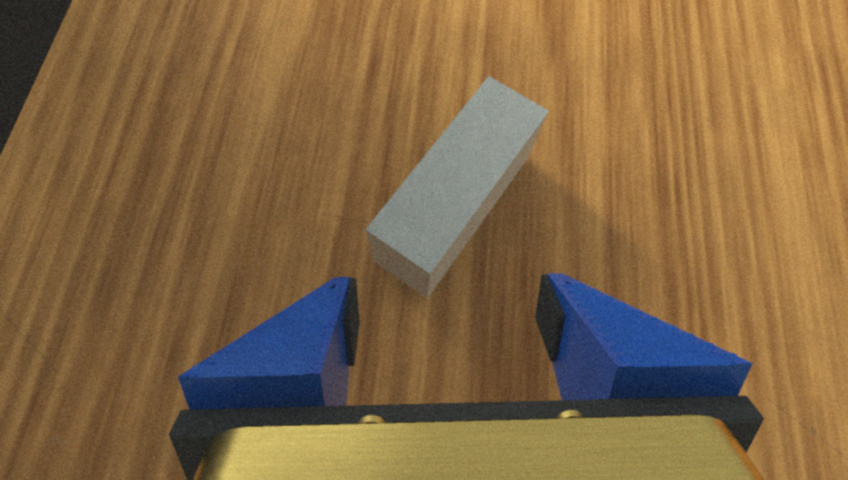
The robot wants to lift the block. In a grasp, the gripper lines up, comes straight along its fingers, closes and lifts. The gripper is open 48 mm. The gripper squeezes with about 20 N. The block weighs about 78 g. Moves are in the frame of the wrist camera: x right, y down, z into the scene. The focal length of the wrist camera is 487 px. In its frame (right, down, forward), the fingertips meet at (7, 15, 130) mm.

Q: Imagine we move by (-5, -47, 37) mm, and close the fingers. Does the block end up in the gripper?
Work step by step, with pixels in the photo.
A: Open fingertips: (359, 149) and (499, 148)
Their height above the table: 53 mm
Way in: clear.
Between the pads: nothing. They close 12 mm to the side of it.
Answer: No

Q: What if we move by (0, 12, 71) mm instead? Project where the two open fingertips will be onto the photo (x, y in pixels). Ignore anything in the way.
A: (381, 308) and (497, 306)

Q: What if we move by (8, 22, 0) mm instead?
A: (388, 382) and (567, 378)

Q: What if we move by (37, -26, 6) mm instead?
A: (494, 202) and (665, 200)

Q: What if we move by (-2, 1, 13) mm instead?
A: (358, 296) and (521, 293)

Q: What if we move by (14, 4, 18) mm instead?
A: (412, 305) and (570, 302)

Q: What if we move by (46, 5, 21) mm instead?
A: (516, 307) and (669, 304)

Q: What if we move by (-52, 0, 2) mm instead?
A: (164, 298) and (343, 295)
